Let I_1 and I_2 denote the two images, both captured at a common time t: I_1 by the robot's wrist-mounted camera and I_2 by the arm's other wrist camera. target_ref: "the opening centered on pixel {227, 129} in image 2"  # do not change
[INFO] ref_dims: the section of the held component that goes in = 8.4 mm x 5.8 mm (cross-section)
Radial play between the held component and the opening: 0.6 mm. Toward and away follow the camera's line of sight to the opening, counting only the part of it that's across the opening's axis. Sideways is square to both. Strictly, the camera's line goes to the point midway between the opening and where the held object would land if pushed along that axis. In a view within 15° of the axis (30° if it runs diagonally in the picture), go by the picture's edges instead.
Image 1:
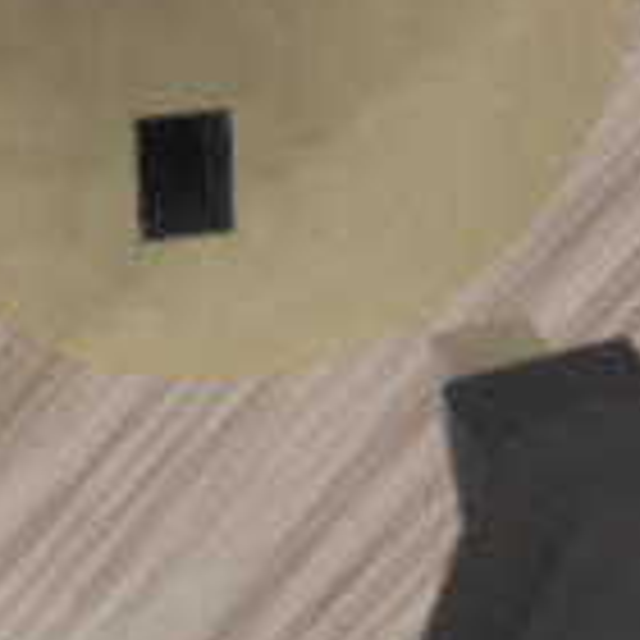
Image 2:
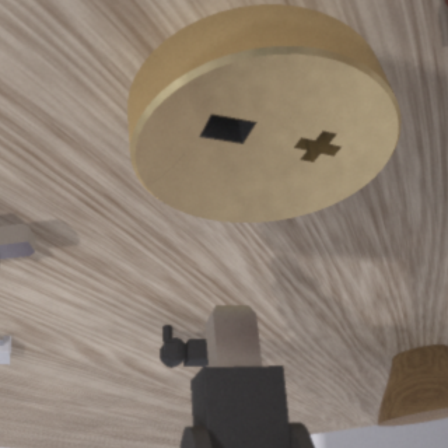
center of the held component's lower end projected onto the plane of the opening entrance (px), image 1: (320, 163)
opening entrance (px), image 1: (184, 176)
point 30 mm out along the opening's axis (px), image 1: (278, 359)
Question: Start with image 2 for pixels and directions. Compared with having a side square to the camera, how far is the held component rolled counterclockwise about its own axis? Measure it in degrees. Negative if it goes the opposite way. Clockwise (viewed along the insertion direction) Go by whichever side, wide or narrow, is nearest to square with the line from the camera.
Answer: -18.6
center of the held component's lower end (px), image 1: (473, 373)
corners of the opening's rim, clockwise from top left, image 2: (211, 114), (255, 122), (242, 143), (200, 136)
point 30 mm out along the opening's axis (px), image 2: (250, 262)
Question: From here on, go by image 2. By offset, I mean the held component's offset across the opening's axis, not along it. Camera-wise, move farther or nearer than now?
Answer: Nearer
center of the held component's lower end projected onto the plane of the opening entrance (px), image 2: (209, 159)
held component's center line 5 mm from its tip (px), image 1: (501, 414)
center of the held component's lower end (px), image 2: (229, 310)
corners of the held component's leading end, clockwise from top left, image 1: (430, 334), (504, 315), (515, 411), (443, 430)
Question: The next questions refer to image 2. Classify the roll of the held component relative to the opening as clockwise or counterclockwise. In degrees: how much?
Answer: 7.1 degrees counterclockwise
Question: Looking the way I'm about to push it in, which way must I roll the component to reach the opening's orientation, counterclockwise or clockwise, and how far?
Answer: Clockwise, 7.1°.
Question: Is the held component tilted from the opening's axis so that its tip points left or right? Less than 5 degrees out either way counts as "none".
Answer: none
